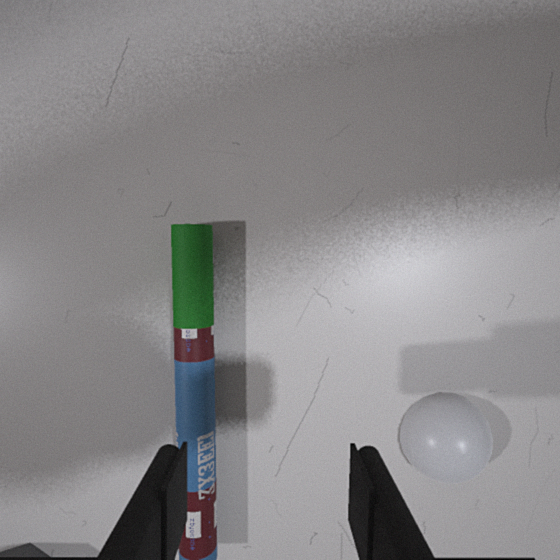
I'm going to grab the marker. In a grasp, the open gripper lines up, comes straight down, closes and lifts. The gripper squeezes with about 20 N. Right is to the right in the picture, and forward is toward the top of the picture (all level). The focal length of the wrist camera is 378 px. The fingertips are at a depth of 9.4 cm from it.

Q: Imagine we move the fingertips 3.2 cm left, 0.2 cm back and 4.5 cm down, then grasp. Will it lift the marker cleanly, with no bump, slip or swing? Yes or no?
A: No
